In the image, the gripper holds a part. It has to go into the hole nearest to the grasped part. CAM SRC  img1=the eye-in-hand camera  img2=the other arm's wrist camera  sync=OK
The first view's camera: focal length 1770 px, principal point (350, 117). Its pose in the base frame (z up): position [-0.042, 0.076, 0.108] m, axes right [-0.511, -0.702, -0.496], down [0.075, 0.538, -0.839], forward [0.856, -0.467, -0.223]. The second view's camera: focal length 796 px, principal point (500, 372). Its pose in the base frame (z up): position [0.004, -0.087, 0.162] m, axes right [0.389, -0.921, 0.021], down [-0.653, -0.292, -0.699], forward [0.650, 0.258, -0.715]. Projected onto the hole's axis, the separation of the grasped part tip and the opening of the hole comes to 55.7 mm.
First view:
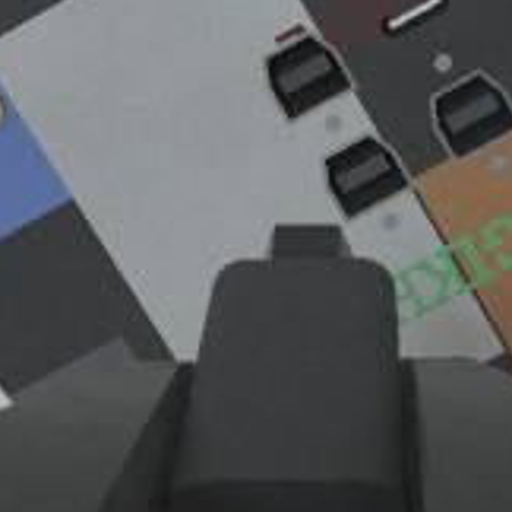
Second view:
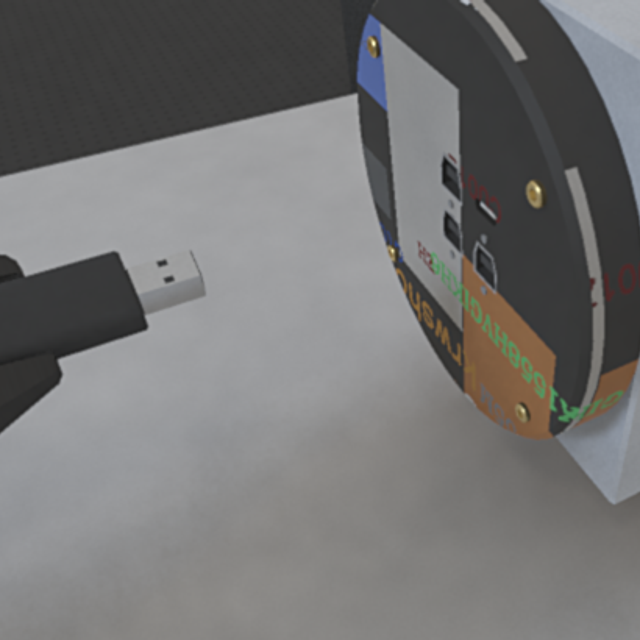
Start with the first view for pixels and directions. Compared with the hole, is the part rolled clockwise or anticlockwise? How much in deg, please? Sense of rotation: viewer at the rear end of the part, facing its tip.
Clockwise, 29 degrees
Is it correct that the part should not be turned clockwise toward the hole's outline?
Yes
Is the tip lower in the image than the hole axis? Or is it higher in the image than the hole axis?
Lower
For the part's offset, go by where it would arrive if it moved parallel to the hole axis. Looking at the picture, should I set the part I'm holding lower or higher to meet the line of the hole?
higher
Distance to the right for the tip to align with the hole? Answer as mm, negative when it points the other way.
-1.8
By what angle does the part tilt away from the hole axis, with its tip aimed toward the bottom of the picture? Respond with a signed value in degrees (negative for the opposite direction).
0
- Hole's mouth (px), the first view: (304, 75)
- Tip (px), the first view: (308, 263)
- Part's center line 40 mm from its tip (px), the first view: (293, 467)
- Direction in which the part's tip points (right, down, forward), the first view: [0.00, -0.26, 0.97]
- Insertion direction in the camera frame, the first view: [0.00, -0.26, 0.97]
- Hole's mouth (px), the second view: (450, 177)
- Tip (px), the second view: (197, 270)
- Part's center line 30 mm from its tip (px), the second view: (30, 321)
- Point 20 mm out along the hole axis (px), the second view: (365, 202)
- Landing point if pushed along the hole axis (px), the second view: (451, 192)
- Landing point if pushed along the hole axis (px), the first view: (320, 103)
